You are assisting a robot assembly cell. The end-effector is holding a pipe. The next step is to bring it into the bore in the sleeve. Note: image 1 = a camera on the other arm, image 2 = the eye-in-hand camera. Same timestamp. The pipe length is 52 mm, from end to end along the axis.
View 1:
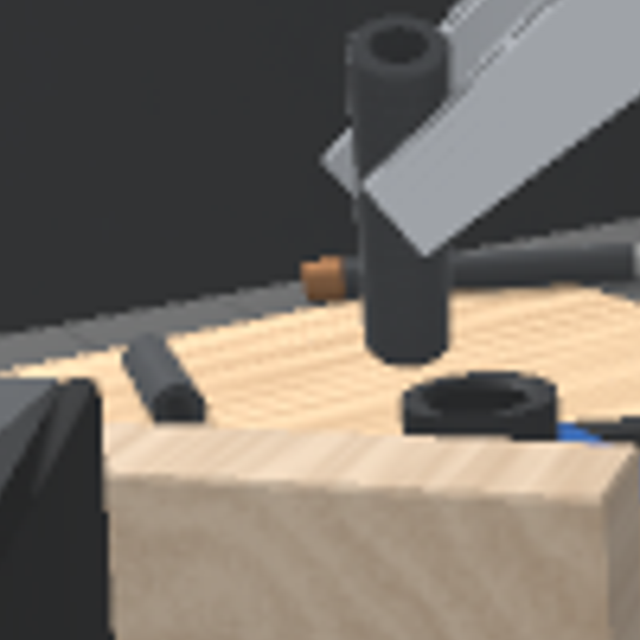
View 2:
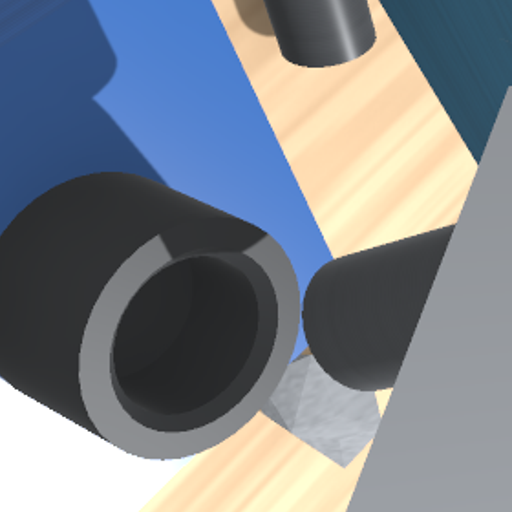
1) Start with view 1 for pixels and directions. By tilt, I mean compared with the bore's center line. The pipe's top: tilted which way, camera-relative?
Toward the camera.

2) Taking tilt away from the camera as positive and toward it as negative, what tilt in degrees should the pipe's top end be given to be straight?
+30°

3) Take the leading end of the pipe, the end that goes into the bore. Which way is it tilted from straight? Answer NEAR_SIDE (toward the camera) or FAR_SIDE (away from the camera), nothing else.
FAR_SIDE

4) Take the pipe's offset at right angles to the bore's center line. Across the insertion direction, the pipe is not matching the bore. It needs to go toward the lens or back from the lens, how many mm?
Back from the lens, 3 mm.

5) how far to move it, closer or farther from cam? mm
farther, 3 mm

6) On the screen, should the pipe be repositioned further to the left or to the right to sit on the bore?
It should be repositioned further to the right.

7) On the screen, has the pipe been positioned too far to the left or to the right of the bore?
It has been positioned too far to the left.

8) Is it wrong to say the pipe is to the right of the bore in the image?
Yes

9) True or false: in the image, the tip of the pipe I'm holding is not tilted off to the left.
False

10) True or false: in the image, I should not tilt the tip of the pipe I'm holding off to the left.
True

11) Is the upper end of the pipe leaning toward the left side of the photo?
No
